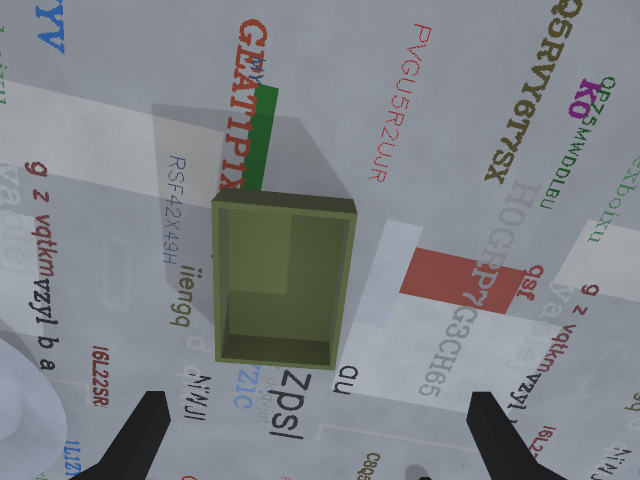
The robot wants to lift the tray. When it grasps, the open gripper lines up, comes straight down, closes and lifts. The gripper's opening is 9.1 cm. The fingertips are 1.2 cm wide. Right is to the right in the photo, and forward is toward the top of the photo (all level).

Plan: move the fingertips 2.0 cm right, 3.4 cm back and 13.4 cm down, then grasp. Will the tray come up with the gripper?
Yes.
